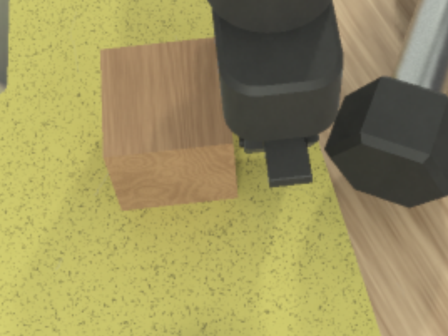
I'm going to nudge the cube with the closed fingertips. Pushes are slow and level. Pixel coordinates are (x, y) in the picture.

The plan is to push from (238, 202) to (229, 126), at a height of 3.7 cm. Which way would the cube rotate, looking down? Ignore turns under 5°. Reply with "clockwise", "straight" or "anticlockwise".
anticlockwise
